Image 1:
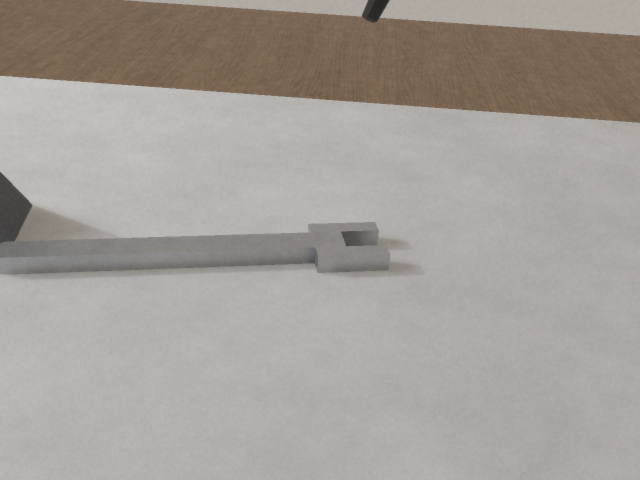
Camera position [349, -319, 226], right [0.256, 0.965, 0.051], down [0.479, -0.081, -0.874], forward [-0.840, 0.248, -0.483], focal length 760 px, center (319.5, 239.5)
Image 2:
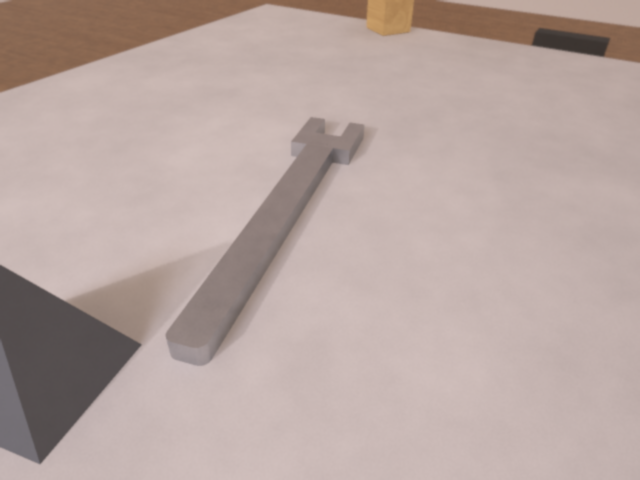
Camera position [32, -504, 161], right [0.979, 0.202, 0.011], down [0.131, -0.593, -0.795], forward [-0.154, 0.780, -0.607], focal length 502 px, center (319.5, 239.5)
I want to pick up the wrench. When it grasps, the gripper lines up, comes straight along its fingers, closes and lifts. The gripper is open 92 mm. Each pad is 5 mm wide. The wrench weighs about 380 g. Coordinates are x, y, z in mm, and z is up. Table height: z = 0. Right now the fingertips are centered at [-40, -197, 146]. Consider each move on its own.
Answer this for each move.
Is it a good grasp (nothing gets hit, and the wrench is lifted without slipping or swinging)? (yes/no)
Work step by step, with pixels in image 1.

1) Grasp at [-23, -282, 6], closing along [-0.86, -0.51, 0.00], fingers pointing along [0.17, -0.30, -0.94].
Open fingertips: [147, 231] and [247, 295]
Their height above the table: 6 mm
Way in: clear.
The fingers overlap it by 6 mm from their tips.
Width at the pads: 24 mm
Once gripped, the pads press on it about 30° from head-on.
Weight: about 380 g
Center of mass: [215, 250]
That's more twist than the pads can resist.
Answer: no

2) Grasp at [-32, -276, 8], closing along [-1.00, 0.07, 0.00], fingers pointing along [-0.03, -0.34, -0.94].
Open fingertips: [199, 212] and [207, 291]
Their height above the table: 8 mm
Way in: clear.
The fingers overlap it by 4 mm from their tips.
Width at the pads: 17 mm
Once gripped, the pads press on it head-on.
Weight: about 380 g
Center of mass: [215, 250]
The pads can hold that.
Answer: yes
